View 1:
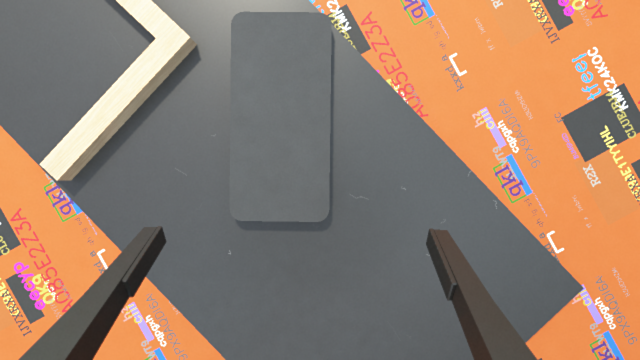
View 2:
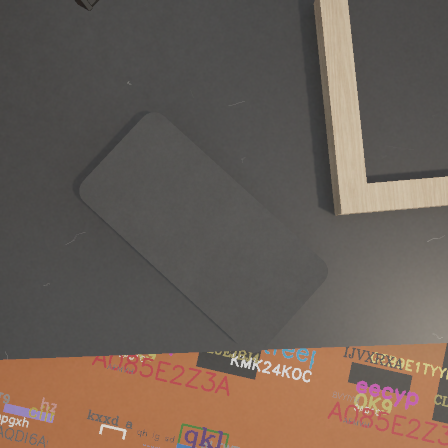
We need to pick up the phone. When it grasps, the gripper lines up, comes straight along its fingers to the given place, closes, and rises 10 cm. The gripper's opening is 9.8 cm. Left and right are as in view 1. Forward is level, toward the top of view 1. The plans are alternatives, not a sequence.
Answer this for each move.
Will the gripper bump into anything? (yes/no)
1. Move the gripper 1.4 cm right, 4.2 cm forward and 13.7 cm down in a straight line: yes
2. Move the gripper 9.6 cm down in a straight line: no
